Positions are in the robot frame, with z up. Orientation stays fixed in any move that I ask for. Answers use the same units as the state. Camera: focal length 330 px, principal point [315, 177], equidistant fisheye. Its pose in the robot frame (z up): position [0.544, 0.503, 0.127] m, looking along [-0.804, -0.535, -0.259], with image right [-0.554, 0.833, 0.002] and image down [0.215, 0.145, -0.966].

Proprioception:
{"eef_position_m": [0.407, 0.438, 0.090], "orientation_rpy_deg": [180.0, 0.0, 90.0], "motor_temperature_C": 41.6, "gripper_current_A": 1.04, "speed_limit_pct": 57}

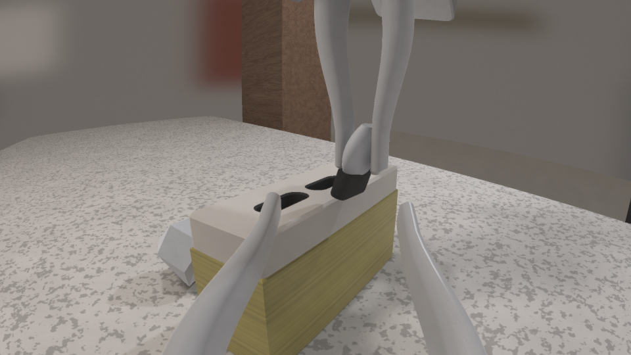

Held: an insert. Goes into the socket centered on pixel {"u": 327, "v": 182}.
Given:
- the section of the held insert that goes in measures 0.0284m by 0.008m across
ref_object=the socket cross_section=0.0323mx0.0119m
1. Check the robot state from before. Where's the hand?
[0.407, 0.438, 0.090]

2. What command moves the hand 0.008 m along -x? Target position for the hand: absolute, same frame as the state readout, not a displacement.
[0.399, 0.438, 0.090]
